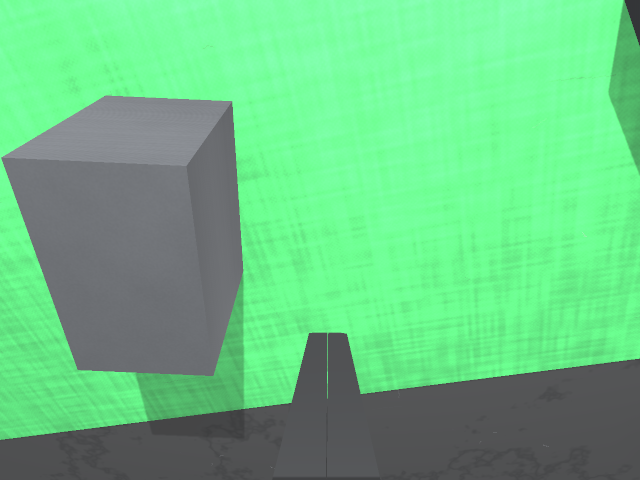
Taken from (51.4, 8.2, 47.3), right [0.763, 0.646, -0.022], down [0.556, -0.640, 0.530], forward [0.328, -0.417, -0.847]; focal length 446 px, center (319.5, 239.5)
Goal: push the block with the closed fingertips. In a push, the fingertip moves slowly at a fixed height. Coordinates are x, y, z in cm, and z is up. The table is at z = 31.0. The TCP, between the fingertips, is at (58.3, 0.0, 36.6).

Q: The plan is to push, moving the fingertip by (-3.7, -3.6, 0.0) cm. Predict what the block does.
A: It slides, and turns clockwise by about 20° (seen from above).

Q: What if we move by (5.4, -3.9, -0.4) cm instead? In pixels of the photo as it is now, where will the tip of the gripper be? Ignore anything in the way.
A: (365, 448)

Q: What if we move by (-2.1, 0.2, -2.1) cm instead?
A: (285, 266)
